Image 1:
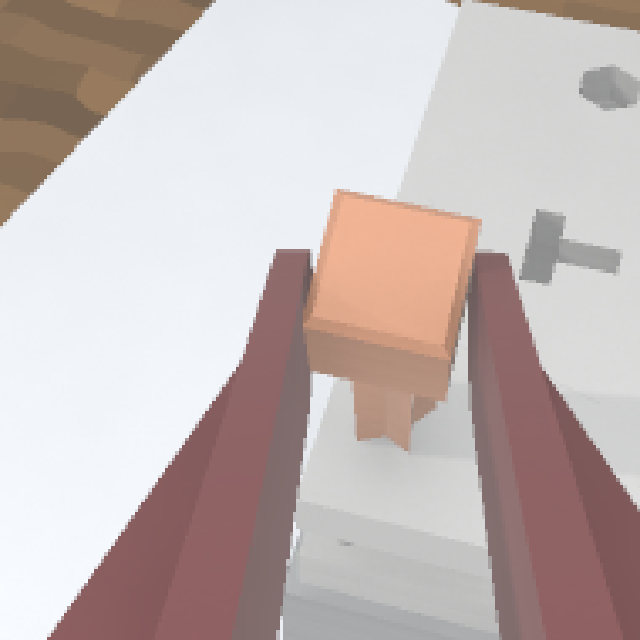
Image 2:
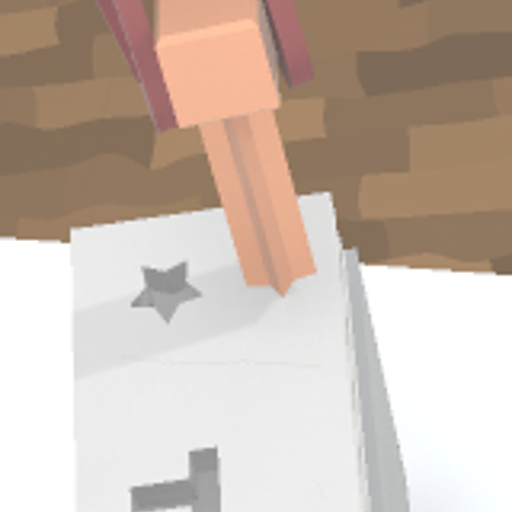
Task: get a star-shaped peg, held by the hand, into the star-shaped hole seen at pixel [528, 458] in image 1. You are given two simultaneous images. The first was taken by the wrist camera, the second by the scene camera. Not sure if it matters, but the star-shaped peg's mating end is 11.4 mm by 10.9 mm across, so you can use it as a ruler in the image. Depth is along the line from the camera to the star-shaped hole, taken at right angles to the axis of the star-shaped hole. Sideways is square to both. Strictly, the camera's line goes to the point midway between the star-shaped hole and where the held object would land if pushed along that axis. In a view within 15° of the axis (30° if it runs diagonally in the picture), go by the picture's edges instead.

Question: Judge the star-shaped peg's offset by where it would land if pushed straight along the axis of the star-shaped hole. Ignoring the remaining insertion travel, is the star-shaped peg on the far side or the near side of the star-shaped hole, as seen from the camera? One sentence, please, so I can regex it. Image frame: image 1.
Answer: It is on the far side.
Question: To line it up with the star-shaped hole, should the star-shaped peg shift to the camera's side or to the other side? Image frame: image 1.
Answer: the camera's side
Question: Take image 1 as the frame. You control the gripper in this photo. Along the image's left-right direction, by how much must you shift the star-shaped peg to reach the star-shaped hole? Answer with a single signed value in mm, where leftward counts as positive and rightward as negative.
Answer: -18.6 mm
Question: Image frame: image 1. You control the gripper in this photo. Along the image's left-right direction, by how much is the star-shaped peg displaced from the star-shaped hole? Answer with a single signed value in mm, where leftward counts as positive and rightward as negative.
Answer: +18.6 mm
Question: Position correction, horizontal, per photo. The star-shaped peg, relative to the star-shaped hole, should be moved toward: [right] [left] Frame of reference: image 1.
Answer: Right
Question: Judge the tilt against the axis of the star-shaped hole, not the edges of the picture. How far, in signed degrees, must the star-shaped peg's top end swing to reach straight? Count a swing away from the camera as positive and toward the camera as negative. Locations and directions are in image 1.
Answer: +18°
